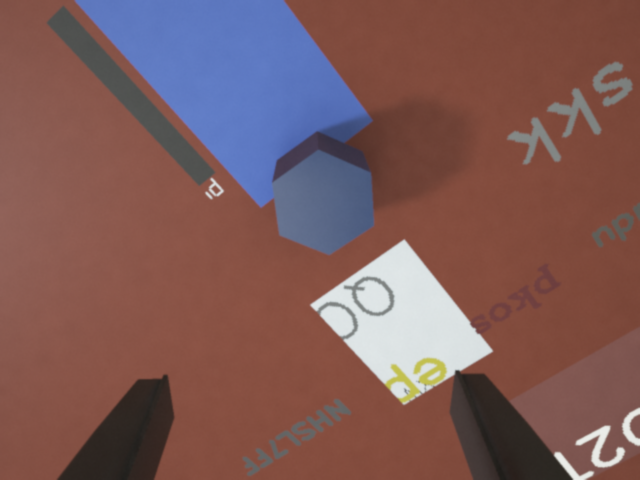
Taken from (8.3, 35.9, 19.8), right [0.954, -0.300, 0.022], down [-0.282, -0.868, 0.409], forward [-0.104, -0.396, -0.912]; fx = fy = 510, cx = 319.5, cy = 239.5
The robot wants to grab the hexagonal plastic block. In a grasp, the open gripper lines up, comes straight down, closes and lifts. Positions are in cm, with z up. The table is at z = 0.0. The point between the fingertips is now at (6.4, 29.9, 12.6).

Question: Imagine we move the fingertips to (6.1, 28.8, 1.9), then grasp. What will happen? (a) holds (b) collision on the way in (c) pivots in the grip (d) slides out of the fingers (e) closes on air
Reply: a

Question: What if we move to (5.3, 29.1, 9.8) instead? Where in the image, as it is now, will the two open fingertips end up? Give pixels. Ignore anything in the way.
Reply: (170, 350) and (382, 346)

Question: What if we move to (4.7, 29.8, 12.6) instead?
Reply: (87, 426) and (361, 421)

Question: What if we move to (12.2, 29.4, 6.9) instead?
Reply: (427, 214) and (608, 212)

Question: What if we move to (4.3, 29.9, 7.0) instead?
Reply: (151, 276) and (328, 274)

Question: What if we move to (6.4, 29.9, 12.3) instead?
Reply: (175, 385) and (447, 380)

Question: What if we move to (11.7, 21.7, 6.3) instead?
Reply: (458, 408) and (601, 406)
